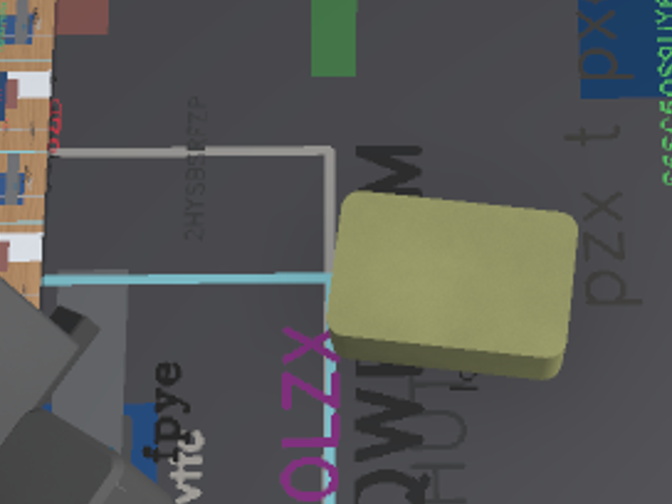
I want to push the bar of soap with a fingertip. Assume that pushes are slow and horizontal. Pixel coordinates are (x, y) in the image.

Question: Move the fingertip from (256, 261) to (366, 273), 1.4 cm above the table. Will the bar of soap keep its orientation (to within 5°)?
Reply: Yes.

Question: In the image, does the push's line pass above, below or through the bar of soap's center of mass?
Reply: Through it

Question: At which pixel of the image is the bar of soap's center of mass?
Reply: (452, 286)

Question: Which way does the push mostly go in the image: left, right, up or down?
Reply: right
